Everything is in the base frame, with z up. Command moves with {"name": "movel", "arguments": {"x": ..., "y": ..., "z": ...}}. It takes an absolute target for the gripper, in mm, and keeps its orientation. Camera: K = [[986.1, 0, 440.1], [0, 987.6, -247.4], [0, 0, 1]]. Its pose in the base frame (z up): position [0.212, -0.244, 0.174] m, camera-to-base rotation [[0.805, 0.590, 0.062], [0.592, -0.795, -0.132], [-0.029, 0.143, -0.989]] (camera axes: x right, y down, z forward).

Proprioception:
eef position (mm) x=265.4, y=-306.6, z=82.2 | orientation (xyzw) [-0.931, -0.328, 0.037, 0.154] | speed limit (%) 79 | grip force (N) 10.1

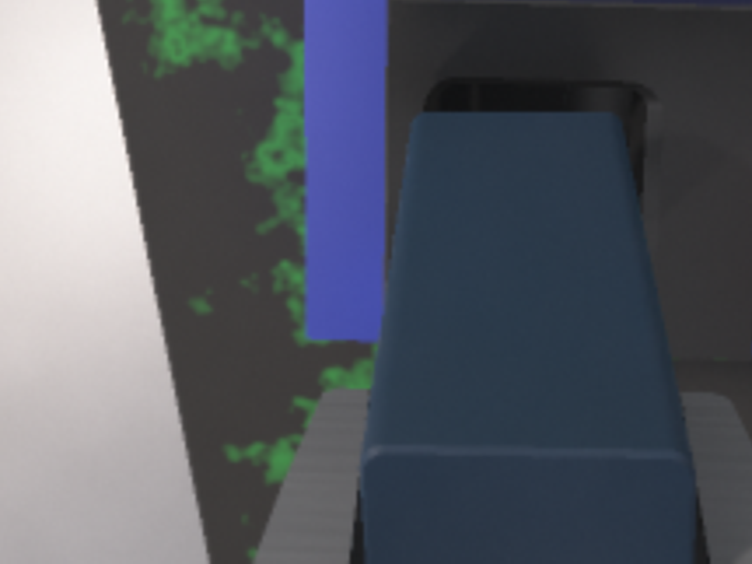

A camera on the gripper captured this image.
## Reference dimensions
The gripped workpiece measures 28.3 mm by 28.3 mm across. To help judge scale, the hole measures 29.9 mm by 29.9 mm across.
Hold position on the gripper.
{"name": "movel", "arguments": {"x": 265.4, "y": -306.6, "z": 82.2}}
